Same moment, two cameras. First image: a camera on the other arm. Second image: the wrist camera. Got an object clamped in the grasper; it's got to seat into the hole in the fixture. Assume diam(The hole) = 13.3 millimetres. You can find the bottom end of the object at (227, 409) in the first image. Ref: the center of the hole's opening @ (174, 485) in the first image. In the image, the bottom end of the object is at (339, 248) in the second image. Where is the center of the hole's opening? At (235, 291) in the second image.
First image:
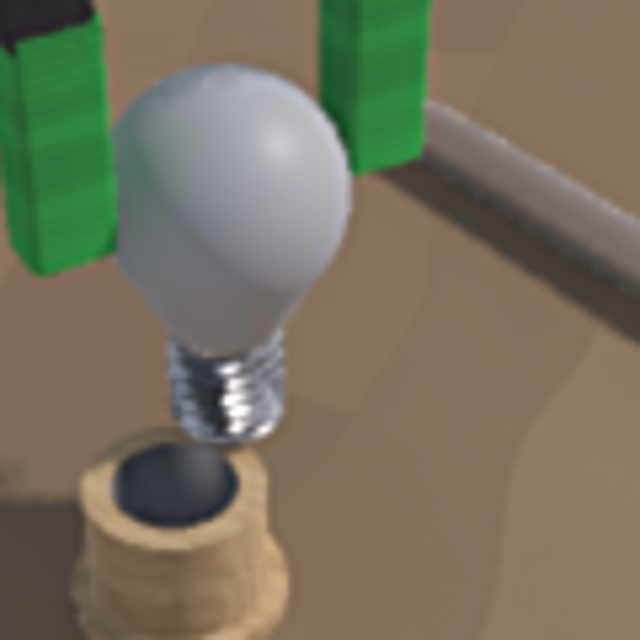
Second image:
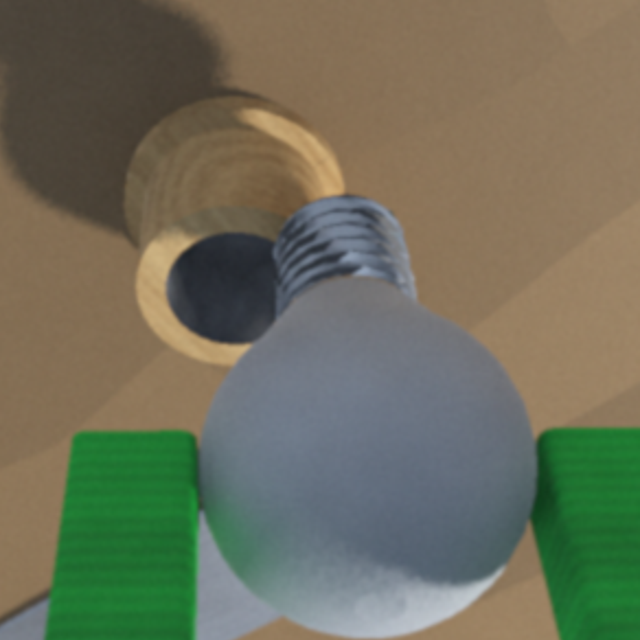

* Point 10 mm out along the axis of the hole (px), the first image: (170, 408)
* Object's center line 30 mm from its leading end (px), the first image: (220, 162)
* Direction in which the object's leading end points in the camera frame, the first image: [0.04, 0.74, 0.67]
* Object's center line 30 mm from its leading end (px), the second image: (369, 507)
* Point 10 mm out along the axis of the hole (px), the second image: (236, 363)
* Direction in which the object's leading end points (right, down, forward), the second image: [-0.03, -0.76, 0.64]
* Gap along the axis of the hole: 2 mm
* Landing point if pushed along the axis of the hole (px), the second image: (338, 237)
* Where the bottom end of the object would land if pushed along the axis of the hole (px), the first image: (227, 422)
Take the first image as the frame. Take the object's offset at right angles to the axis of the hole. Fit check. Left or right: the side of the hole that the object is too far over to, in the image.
Right
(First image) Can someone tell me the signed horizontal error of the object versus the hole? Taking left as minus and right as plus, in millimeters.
+6 mm
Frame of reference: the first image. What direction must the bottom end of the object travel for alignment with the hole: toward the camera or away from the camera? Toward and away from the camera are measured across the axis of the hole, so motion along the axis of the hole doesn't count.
Toward
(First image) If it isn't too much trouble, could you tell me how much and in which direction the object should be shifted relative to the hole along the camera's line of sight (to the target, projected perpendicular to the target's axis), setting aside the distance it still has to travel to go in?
9 mm toward the camera
